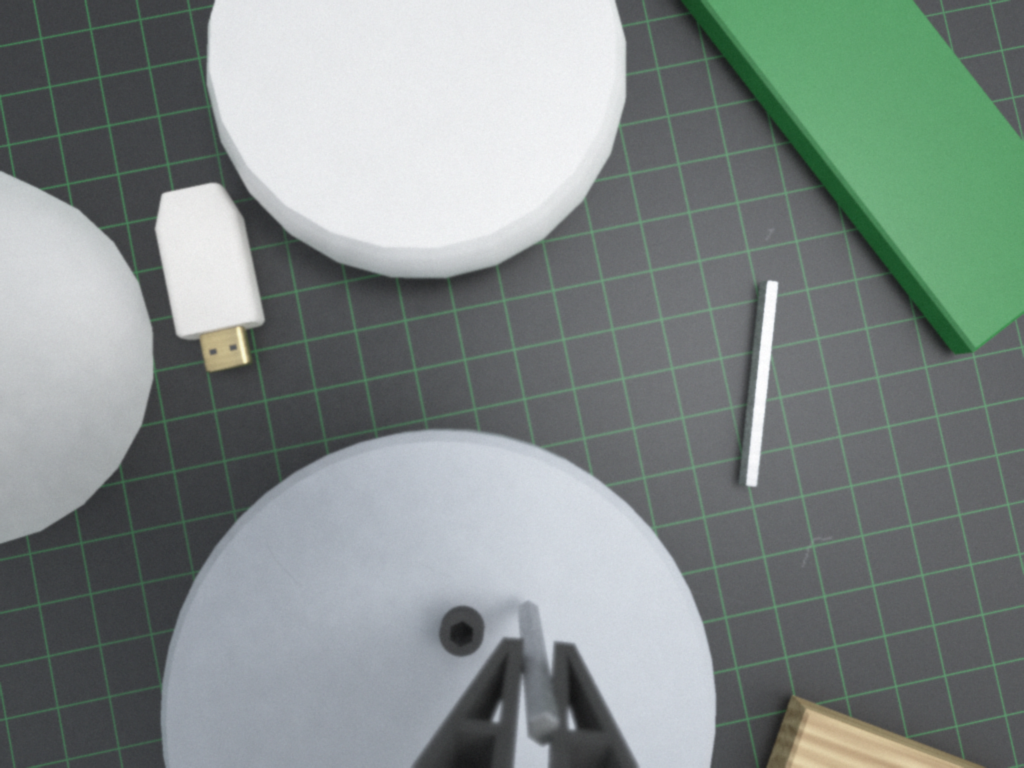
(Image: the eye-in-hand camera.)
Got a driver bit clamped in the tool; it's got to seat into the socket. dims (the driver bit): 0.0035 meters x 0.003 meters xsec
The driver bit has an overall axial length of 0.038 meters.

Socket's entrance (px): (461, 634)
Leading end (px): (528, 610)
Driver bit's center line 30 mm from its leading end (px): (538, 693)
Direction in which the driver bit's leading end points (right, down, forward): [-0.02, 0.04, 1.00]
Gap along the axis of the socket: 2.8 mm
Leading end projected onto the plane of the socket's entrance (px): (527, 605)
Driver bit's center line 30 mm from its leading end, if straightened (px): (538, 693)
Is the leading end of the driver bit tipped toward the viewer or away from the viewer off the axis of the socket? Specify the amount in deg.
0.0 degrees
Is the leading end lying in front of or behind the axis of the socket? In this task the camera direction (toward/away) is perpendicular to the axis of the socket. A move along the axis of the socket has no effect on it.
In front
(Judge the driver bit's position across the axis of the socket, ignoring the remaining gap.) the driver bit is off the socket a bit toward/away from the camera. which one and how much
toward, 4.9 mm
